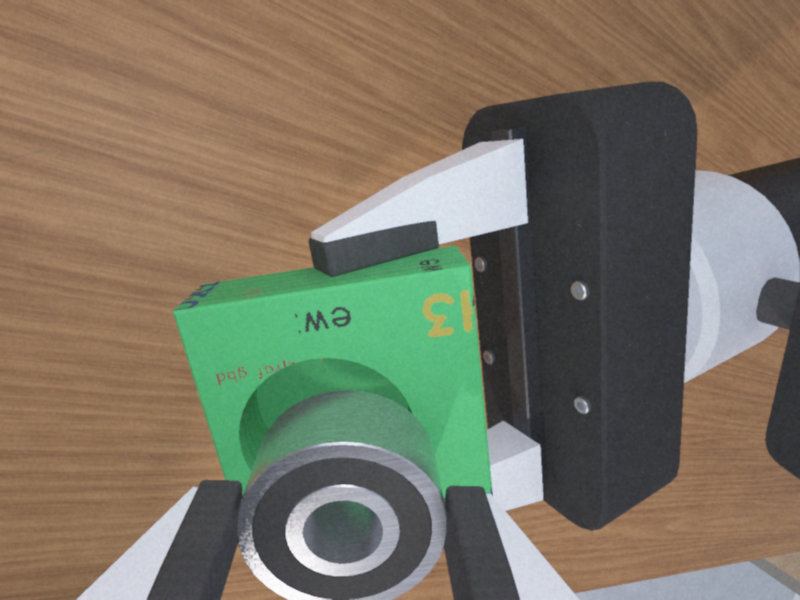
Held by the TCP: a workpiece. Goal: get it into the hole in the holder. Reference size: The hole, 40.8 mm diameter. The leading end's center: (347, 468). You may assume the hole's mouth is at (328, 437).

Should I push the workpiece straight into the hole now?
Not yet. Move the workpiece 5.0 mm to the left and 4.1 mm nearer to the camera. Then slide it straight in.
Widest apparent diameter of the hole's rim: 176 px
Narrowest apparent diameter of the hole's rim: 150 px
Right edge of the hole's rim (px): (415, 443)
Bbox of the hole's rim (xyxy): [239, 358, 415, 508]
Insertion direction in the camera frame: [-0.06, -0.32, 0.94]
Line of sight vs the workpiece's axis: 38°
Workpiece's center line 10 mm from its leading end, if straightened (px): (345, 499)
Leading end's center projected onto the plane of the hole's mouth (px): (348, 454)
